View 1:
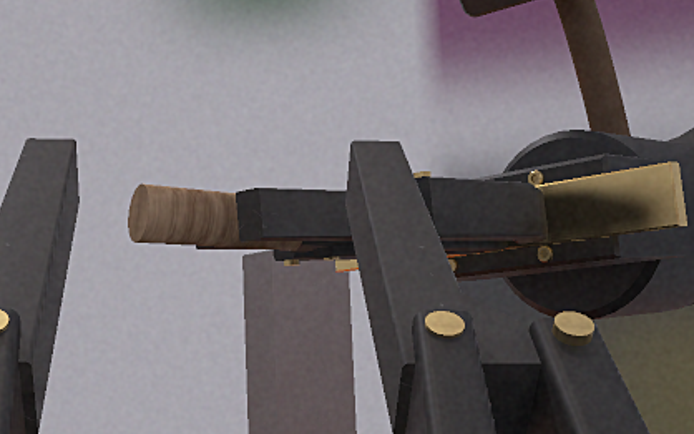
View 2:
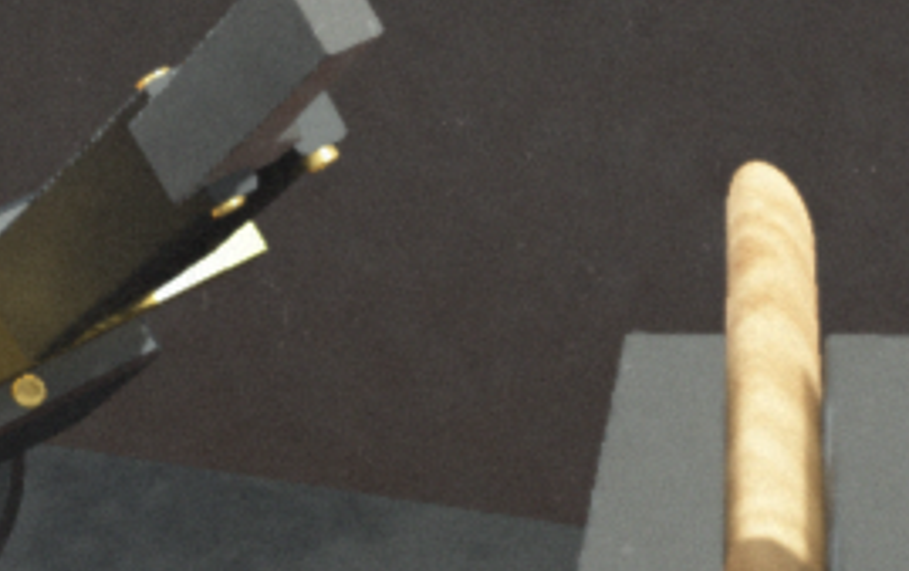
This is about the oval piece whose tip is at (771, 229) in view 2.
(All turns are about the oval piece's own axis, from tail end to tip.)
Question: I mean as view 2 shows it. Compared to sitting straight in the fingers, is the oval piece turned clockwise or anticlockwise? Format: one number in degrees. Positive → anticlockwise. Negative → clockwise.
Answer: 17
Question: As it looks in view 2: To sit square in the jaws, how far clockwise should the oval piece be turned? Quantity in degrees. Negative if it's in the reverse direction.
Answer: 17
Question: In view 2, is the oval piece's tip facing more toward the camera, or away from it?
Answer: Away
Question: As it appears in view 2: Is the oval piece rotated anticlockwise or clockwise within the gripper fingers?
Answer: Anticlockwise
